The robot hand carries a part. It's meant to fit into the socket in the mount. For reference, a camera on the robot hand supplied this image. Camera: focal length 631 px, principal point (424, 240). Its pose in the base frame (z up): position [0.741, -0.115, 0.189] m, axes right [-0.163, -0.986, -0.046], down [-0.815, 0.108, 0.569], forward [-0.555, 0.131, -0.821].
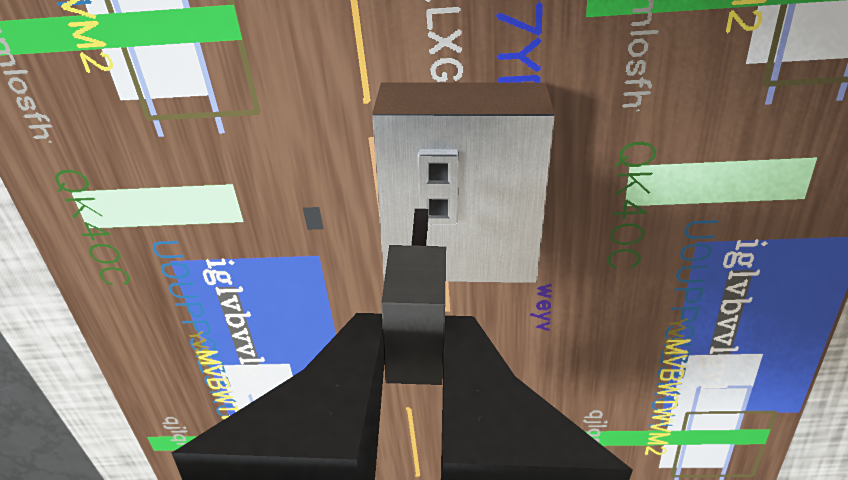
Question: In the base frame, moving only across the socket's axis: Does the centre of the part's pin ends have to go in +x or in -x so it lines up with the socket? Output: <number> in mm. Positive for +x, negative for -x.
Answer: -0.4
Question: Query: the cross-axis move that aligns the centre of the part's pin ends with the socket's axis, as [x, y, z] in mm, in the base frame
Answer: [-0.4, -3.8, 0.0]
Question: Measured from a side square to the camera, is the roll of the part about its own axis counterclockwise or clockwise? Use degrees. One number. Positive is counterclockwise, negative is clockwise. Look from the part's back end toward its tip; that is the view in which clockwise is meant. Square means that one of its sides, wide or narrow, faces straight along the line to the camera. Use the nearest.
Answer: 3
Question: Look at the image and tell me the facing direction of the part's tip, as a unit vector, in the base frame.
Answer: [0.05, 0.00, -1.00]
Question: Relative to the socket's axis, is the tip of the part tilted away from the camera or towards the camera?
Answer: Towards
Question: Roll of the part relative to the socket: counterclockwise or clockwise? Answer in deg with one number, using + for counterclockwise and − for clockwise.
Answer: -1
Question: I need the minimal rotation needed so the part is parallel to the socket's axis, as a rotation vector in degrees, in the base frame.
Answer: [0, 3, 0]
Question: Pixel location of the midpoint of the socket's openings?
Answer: (438, 191)
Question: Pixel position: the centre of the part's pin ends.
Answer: (421, 232)
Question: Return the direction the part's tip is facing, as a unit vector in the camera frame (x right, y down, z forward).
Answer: [0.04, -0.61, 0.79]
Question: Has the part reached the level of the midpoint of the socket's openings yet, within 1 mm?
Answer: No
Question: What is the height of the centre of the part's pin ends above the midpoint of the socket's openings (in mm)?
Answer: 21.7 mm
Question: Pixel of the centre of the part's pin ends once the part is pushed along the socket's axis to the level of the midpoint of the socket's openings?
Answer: (425, 191)
